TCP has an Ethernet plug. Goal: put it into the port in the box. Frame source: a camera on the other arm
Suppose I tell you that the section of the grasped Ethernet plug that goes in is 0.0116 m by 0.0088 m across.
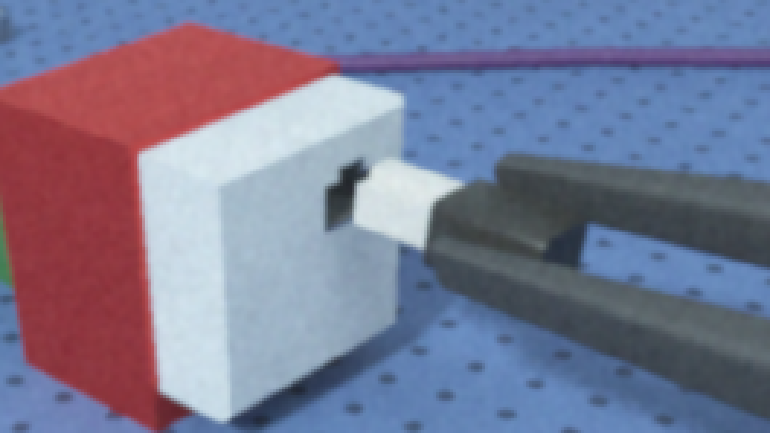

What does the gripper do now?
Tilt the Ethernet plug's rear end 5 degrees towards the camera, pivoting on its tip. Roll it 5 degrees counterclockwise, as seen from its rear end. Move the Ethernet plug 1.9 mm down in the image and 0.9 mm away from the camera. Then guide it straight in.
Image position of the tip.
[375, 194]
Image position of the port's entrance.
[350, 198]
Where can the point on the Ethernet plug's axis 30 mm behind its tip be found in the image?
[531, 250]
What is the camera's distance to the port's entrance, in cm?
23.6 cm
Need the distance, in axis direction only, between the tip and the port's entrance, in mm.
5.3 mm
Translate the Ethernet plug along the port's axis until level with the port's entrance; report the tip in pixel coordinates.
[351, 185]
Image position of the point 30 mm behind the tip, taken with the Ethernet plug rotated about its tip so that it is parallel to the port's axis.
[525, 244]
